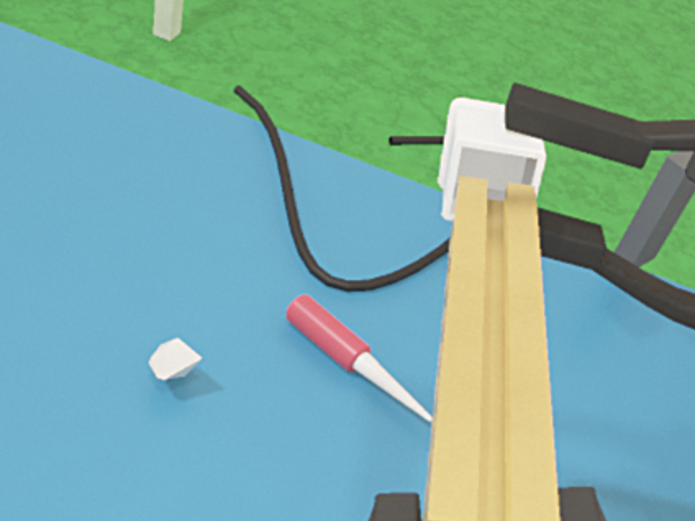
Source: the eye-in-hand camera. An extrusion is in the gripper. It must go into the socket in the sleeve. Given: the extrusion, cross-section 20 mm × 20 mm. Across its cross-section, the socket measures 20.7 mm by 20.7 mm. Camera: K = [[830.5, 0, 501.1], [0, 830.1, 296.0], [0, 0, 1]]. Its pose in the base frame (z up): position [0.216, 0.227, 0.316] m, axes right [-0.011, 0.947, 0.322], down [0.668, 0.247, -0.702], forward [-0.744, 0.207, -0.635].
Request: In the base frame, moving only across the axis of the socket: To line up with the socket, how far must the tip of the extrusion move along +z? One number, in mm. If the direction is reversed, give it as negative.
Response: 4
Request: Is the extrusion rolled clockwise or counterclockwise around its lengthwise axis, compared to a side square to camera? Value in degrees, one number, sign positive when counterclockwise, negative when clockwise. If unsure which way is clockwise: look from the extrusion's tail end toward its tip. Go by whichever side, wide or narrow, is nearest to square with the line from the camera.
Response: -7.6
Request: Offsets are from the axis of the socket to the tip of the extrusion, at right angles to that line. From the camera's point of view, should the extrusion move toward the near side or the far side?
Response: Toward the near side.
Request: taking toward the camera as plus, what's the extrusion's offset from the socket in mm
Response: -4 mm
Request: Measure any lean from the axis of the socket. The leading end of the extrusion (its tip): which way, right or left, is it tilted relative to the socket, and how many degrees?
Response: Right, 2.1°
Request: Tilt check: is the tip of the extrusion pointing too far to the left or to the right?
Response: right
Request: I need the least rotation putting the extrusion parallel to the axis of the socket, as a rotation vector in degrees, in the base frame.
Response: [0, -1, 2]
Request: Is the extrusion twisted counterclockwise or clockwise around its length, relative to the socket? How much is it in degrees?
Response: counterclockwise, 2.0°
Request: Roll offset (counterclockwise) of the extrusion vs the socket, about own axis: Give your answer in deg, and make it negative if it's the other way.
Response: 2.0
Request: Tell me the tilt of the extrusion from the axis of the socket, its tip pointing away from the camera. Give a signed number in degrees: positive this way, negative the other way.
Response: -0.6
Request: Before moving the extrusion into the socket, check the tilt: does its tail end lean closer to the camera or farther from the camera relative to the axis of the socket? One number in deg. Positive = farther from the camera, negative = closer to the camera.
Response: 0.6
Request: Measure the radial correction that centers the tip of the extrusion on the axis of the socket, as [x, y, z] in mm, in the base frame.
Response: [-0.6, -0.8, 4.2]
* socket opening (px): (493, 187)
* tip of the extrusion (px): (491, 214)
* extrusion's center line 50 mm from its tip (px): (489, 326)
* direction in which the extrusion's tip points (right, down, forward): [0.00, -0.57, 0.82]
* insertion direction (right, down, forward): [-0.04, -0.56, 0.83]
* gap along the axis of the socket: 8 mm
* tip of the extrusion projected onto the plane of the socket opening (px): (490, 201)
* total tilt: 2.2°
